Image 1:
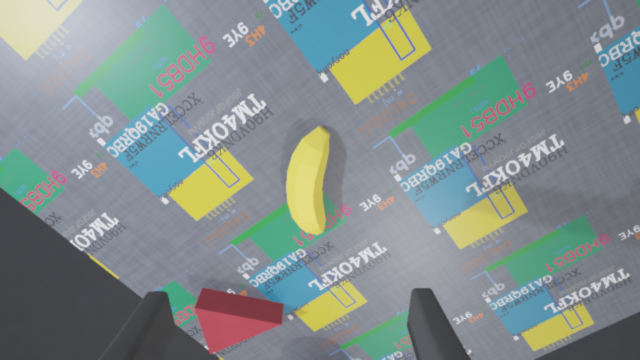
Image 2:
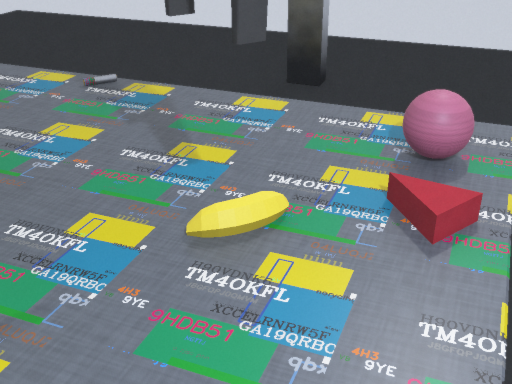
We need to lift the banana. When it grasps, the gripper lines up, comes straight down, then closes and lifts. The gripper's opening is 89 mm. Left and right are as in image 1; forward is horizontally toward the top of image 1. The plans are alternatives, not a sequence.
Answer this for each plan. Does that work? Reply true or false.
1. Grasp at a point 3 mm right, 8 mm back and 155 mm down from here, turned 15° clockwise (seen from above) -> true
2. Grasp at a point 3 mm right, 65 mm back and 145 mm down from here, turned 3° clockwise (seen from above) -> false
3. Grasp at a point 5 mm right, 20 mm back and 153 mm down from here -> true
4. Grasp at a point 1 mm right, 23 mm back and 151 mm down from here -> true
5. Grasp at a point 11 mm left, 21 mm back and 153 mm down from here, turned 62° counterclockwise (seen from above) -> false
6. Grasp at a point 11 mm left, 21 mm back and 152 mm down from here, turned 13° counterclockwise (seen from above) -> true
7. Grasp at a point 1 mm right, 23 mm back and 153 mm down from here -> true
